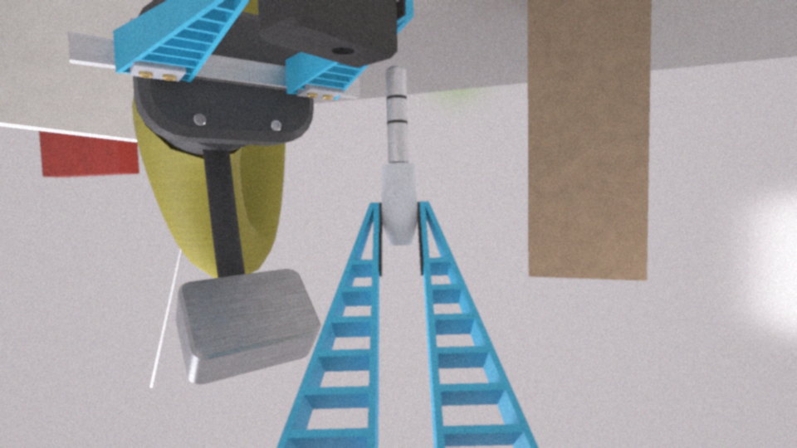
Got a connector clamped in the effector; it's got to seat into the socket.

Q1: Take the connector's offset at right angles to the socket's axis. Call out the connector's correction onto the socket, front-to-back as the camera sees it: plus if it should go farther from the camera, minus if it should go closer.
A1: -9.7 mm
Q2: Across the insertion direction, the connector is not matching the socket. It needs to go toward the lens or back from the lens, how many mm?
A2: Toward the lens, 9.7 mm.
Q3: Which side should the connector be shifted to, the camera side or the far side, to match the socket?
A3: The camera side, 9.7 mm.
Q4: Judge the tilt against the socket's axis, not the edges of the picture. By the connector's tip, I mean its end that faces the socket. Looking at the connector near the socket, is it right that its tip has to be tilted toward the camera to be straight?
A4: Yes
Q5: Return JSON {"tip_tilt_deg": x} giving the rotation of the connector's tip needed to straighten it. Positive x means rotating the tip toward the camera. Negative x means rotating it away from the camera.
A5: {"tip_tilt_deg": 2}
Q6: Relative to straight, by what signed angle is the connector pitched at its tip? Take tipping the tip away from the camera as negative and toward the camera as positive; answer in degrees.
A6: -2°
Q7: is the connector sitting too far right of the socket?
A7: yes
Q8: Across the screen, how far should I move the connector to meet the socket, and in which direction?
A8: 15.5 mm to the left
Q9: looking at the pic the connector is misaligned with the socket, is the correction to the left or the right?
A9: to the left
